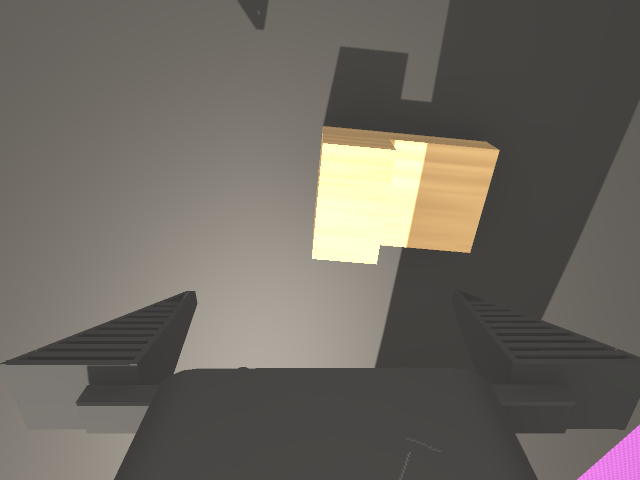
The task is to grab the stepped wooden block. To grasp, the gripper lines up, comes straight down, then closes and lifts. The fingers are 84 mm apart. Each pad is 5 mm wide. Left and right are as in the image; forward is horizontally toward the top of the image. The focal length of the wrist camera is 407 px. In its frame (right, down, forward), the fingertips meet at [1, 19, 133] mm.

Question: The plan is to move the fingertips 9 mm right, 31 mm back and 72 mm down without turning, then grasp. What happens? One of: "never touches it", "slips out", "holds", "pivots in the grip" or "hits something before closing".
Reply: never touches it

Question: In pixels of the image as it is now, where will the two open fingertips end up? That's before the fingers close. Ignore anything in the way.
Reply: [259, 268] and [421, 267]

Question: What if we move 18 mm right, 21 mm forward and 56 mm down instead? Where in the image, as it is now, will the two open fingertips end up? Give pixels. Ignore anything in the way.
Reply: [267, 182] and [463, 181]

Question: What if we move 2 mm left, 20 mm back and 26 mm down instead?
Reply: [216, 303] and [422, 302]
